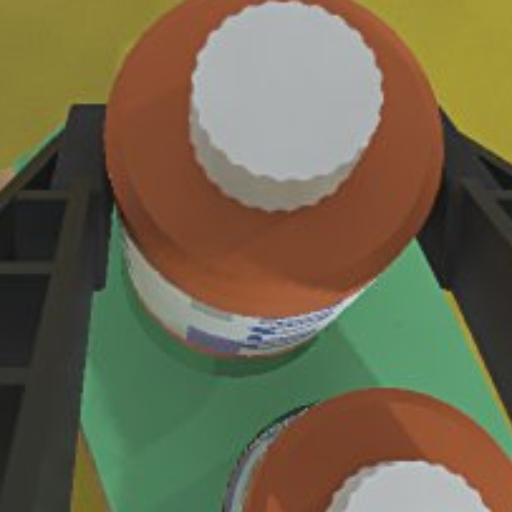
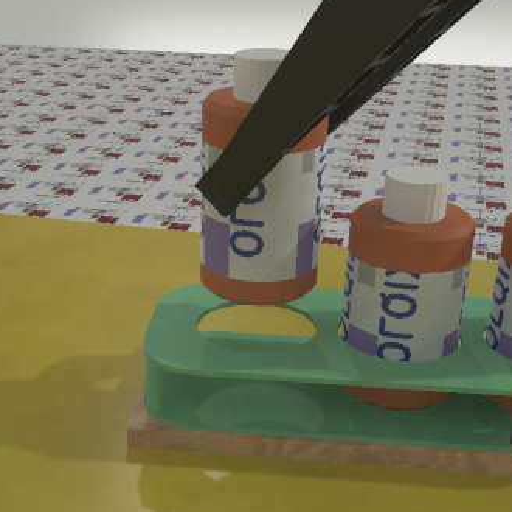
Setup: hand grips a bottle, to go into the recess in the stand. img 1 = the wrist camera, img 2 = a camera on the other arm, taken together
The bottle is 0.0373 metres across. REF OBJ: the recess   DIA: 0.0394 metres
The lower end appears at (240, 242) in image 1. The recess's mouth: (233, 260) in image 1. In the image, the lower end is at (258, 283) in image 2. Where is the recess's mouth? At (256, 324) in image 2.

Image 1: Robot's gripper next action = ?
It's lined up and straight, so push it straight in.
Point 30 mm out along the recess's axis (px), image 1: (246, 220)
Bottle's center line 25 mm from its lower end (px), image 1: (251, 204)
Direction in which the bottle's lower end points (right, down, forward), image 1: [-0.01, 0.35, 0.94]
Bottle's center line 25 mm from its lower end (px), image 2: (260, 209)
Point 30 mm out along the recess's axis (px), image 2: (259, 238)
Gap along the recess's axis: 14.5 mm
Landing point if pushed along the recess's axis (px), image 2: (256, 324)
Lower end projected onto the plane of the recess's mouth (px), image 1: (234, 260)
